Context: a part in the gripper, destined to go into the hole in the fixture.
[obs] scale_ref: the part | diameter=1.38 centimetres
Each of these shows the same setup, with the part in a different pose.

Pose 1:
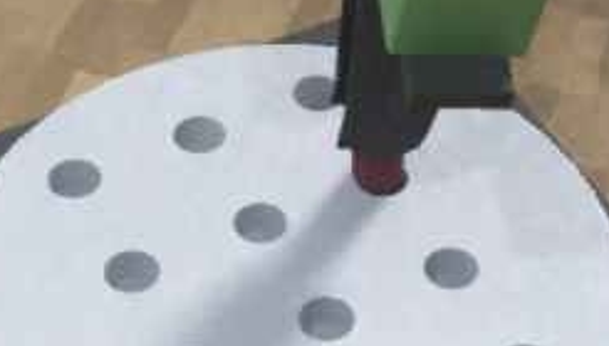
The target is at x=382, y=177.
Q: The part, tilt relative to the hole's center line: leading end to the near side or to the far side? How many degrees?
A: far side, 9°
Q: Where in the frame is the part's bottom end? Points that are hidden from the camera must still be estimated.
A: x=377, y=170

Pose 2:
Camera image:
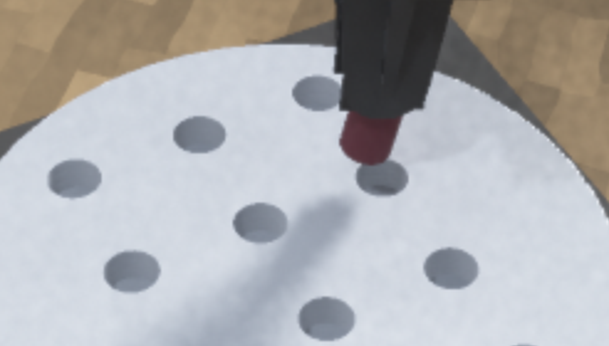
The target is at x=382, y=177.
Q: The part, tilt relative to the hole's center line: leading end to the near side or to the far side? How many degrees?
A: near side, 1°
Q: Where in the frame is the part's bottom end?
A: x=364, y=147

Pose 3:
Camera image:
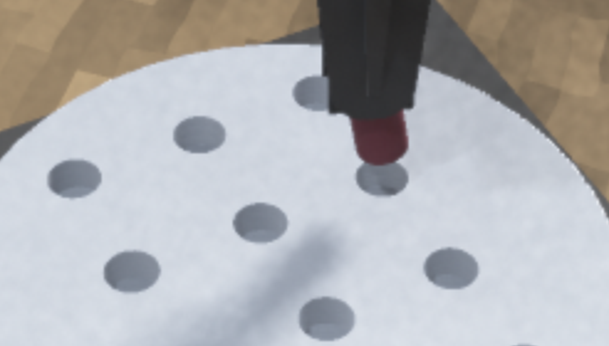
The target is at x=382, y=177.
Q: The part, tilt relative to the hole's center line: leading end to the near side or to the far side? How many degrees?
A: far side, 1°
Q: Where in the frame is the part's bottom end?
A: x=382, y=147

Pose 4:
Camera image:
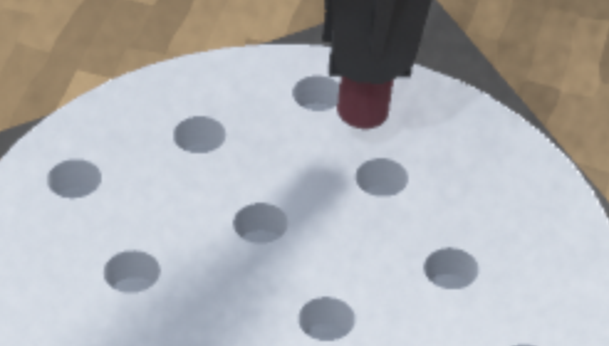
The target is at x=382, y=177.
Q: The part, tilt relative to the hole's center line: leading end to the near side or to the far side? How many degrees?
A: far side, 1°
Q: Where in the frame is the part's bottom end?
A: x=362, y=111

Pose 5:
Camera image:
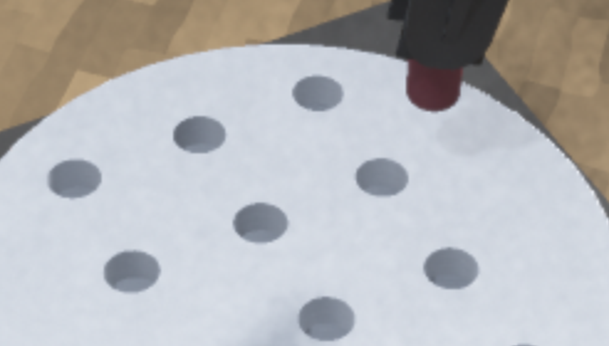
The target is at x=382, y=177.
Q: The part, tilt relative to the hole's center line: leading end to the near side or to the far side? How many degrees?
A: far side, 6°
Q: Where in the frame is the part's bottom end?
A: x=433, y=92

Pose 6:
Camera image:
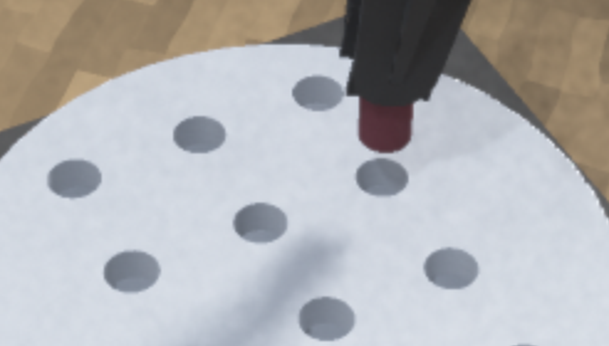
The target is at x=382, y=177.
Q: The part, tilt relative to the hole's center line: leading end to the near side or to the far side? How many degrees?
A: 0°
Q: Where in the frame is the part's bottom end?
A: x=384, y=135

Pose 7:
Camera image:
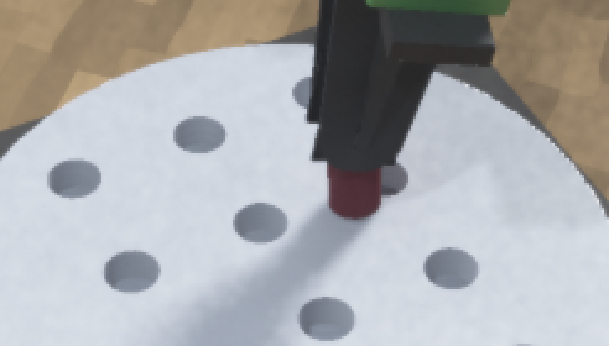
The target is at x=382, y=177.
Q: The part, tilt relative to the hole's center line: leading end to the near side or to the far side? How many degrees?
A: near side, 3°
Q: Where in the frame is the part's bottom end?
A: x=354, y=202

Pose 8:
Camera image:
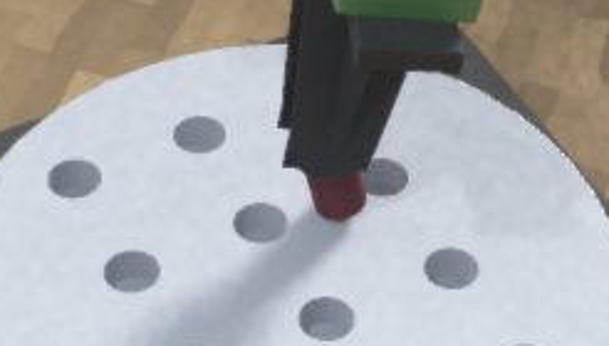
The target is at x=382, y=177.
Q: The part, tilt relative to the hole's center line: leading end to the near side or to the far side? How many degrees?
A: far side, 1°
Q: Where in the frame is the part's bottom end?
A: x=340, y=201
